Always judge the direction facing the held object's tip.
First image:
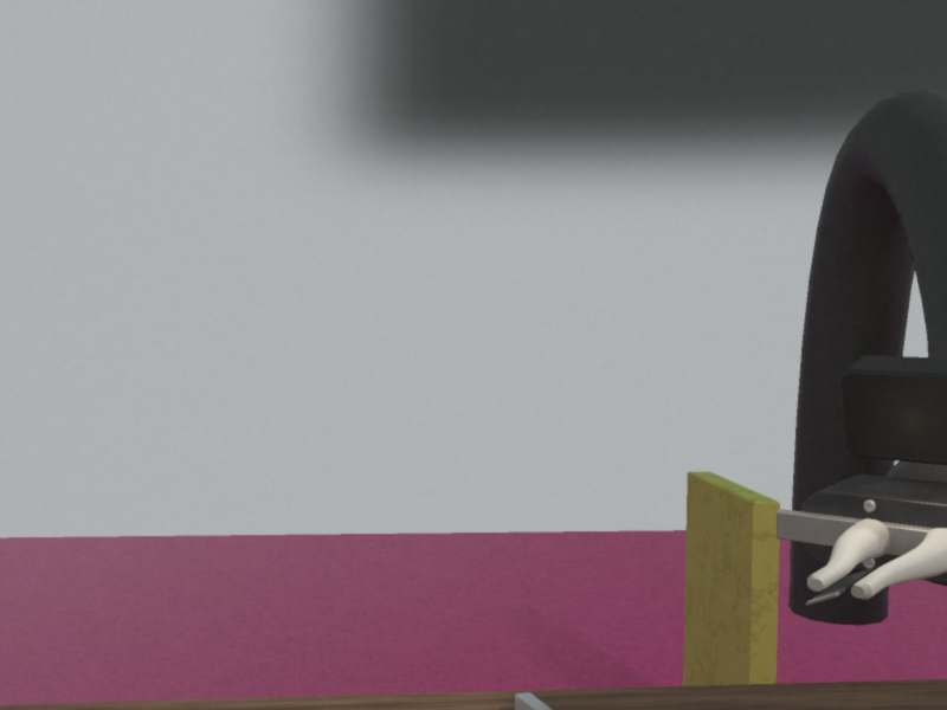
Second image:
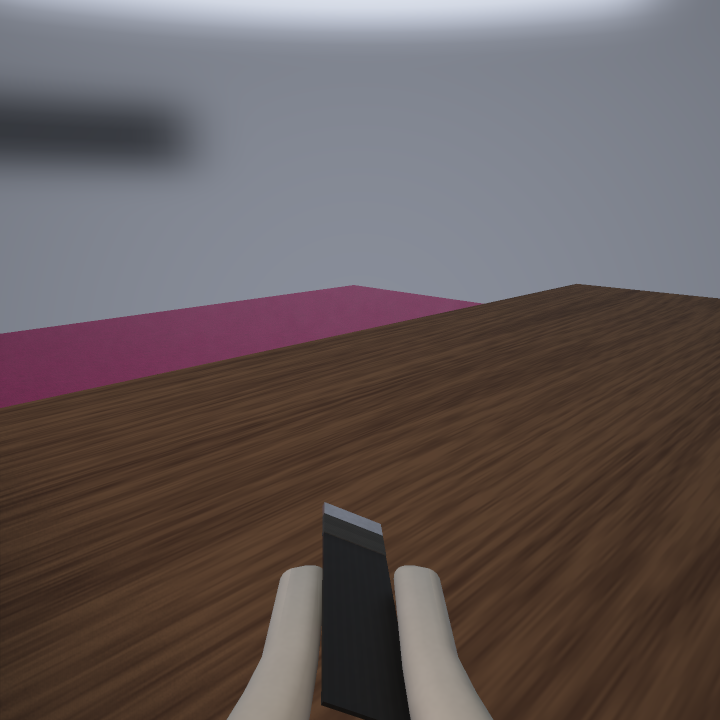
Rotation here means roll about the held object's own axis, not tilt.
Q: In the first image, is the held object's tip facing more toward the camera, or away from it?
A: toward

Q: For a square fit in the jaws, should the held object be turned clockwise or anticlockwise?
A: clockwise

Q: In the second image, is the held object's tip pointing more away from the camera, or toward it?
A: away

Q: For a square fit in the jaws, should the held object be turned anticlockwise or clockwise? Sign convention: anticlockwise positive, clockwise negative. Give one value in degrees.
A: -25
